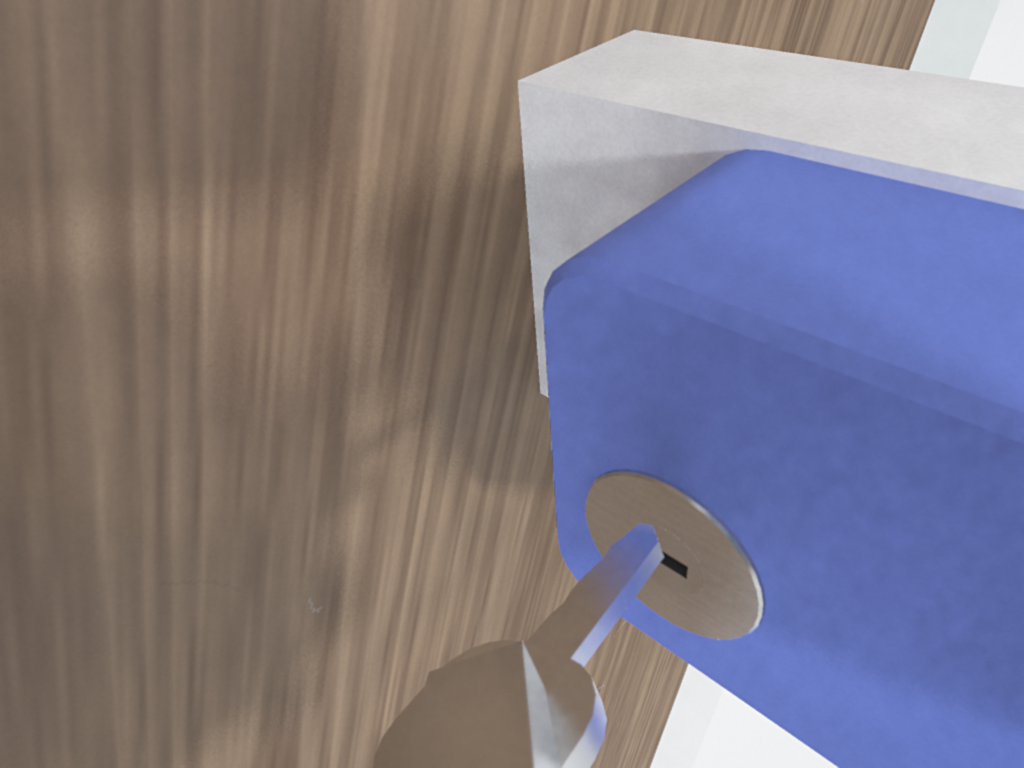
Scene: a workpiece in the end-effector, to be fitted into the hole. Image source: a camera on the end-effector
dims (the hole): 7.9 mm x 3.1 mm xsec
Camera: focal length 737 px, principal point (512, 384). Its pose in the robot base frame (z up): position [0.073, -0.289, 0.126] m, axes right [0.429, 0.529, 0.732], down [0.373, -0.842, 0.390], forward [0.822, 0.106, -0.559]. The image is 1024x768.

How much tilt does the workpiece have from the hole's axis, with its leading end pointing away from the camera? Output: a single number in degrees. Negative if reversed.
6
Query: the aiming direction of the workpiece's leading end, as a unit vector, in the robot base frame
[0.58, 0.81, -0.10]
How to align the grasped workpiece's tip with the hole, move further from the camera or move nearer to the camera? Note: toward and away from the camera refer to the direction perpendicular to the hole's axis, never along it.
further
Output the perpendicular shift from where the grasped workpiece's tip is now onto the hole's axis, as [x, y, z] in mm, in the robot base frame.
[9.4, -6.0, 0.1]
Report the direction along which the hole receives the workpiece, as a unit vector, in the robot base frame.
[0.53, 0.84, 0.00]
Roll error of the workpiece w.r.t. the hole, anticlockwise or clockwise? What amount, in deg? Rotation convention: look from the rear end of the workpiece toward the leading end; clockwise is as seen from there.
24 degrees anticlockwise
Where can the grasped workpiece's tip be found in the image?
(648, 531)
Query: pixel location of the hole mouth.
(664, 558)
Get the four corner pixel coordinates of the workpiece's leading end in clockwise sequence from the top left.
(639, 523), (652, 525), (658, 540), (644, 537)
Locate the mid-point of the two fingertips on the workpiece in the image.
(505, 708)
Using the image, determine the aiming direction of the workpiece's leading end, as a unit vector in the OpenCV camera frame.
[0.60, -0.50, 0.62]
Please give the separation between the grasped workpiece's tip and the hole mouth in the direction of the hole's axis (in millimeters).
4.9
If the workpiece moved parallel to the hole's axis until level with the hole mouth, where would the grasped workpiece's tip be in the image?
(668, 509)
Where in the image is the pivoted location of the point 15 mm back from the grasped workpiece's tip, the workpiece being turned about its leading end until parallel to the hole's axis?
(579, 604)
